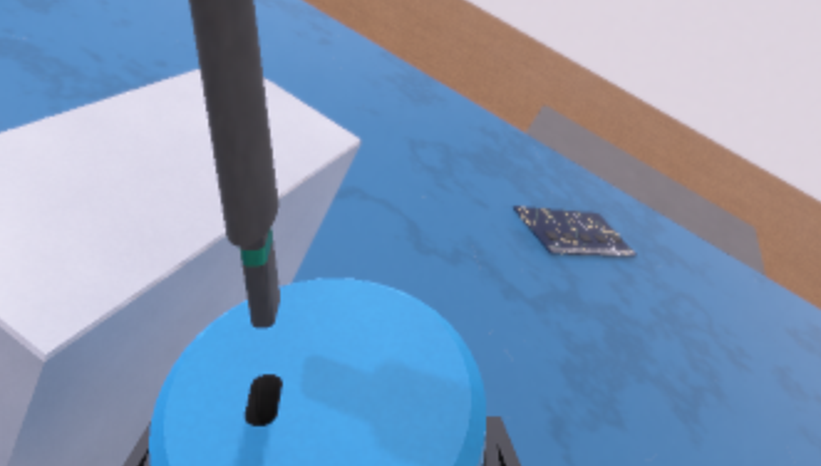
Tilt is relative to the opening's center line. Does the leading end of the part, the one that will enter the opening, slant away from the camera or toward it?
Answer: toward

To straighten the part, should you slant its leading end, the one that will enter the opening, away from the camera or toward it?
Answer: away

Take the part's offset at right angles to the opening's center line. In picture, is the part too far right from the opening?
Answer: Yes

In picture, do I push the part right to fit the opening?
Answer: No

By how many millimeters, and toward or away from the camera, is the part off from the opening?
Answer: 5.9 mm away from the camera.
